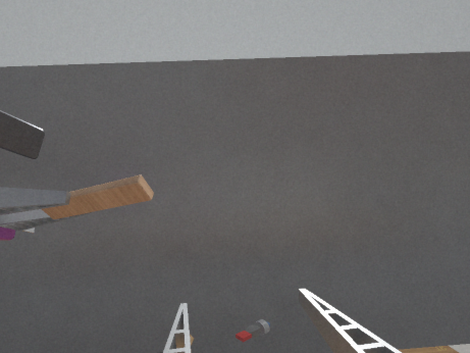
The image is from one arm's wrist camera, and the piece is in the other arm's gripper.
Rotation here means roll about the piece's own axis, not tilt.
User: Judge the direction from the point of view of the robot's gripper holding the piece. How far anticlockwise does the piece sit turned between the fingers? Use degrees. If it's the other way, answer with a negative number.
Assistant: 25

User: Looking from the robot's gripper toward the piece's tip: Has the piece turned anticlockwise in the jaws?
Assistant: Yes

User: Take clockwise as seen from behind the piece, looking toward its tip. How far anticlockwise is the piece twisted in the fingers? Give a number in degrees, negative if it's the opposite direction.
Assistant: 25
